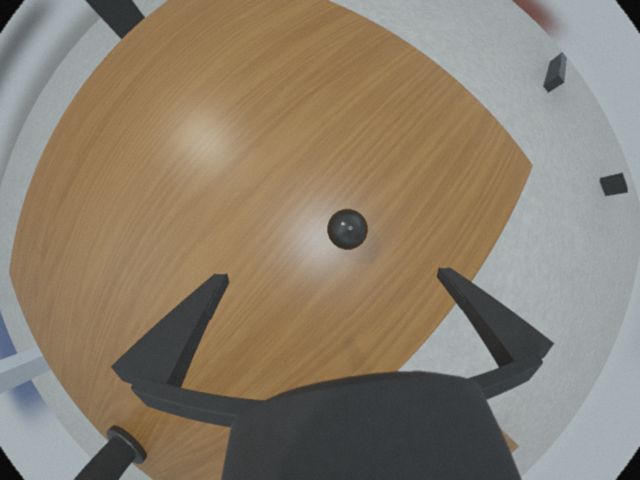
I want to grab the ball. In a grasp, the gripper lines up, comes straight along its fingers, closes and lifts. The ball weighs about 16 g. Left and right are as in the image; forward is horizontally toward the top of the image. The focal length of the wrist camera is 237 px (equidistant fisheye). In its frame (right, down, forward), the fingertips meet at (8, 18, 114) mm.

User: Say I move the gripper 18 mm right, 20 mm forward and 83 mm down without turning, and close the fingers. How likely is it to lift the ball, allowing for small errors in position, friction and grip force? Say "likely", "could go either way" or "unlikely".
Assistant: unlikely

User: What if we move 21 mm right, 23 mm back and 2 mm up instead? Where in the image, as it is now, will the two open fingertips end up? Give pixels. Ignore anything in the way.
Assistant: (268, 324) and (466, 309)

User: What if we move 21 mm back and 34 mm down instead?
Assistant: (248, 301) and (411, 296)

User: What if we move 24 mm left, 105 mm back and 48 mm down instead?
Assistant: (233, 390) and (366, 392)

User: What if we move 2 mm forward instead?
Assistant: (228, 274) and (437, 269)
